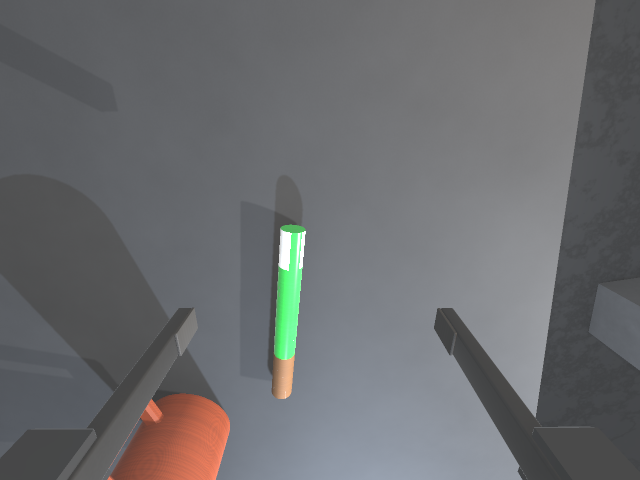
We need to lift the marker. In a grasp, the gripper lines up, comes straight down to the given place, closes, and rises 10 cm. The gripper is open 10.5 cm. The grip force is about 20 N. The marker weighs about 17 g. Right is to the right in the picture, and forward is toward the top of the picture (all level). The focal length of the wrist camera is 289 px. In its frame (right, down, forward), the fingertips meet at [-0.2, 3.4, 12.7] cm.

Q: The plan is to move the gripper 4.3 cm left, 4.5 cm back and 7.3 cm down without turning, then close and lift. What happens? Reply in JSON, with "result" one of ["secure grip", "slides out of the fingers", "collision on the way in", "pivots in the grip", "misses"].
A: {"result": "secure grip"}
